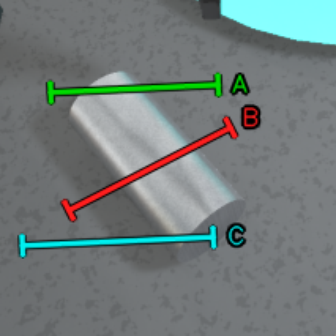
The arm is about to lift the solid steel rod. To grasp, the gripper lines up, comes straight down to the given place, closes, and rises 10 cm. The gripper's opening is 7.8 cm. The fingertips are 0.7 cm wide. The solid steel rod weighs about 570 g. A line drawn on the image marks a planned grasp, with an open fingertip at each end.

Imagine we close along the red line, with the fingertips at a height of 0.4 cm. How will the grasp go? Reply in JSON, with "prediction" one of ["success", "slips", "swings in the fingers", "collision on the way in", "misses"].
{"prediction": "success"}
